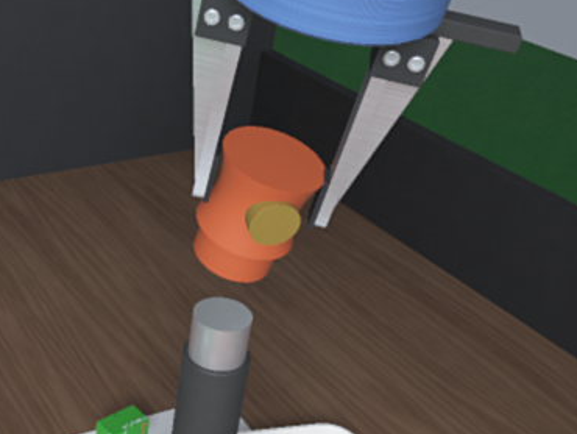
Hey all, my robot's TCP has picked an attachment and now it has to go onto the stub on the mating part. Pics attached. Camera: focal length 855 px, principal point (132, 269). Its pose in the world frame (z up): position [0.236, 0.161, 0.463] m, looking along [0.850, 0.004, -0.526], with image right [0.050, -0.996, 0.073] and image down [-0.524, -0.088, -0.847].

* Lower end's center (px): (231, 254)
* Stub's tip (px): (222, 314)
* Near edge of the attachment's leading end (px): (226, 279)
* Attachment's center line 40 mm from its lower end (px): (266, 176)
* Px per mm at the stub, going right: 2.3
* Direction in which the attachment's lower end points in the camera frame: [-0.25, 0.72, 0.64]
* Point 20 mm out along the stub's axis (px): (228, 274)
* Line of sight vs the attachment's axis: 53°
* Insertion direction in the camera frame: [-0.07, 0.85, 0.53]
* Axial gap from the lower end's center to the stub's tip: 32 mm
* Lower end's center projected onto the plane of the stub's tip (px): (221, 318)
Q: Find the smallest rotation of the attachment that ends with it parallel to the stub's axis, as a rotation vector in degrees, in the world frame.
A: [-11, 9, 0]
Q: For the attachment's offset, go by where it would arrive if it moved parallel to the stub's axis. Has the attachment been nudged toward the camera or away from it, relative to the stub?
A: Toward it
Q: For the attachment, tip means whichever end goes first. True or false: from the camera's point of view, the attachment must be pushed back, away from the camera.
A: True
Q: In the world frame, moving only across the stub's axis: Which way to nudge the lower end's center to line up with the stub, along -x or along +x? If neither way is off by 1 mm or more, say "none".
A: +x
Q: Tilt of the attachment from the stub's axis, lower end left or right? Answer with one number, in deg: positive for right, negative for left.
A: -12
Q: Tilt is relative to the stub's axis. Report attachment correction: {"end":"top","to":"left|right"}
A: {"end":"top","to":"left"}
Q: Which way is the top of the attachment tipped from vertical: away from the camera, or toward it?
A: toward
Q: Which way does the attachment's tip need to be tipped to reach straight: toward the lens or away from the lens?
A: Toward the lens, by 8°.
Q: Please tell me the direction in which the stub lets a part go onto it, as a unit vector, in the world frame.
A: [0.00, 0.00, -1.00]
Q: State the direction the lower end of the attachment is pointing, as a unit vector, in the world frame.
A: [0.16, 0.19, -0.97]
